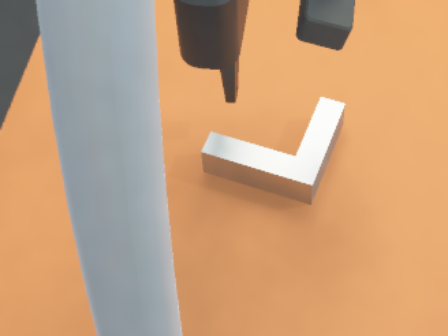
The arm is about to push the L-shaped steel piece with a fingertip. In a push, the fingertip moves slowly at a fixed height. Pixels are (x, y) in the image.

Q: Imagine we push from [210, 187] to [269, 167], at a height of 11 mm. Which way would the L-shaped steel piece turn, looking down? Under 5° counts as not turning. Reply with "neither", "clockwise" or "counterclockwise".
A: clockwise
